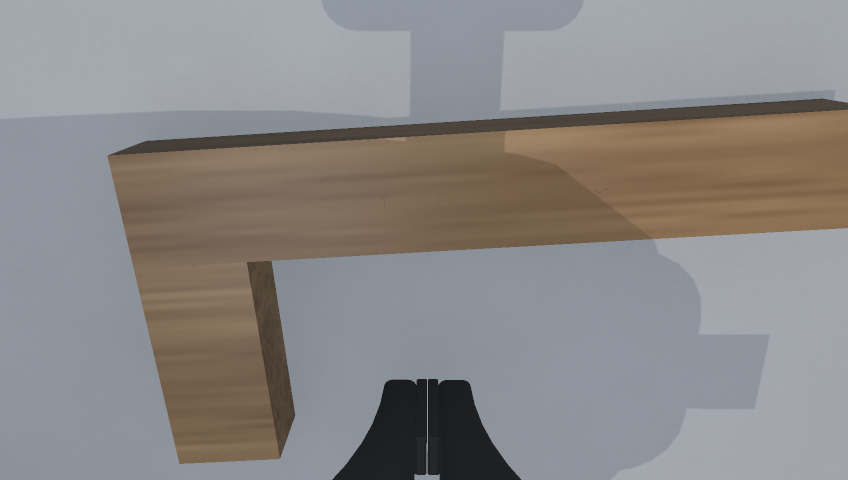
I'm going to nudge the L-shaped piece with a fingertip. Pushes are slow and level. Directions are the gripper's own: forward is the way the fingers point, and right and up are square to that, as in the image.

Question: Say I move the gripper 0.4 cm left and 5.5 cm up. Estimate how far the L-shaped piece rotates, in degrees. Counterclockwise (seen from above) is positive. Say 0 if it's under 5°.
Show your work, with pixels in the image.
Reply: The push goes from [427, 394] to [407, 134].
In the image, it goes mostly up.
The center of mass is at [414, 227].
The push's line passes through the center of mass.
Pushing up, through the center of mass, slides it with almost no turn.
Answer: 0
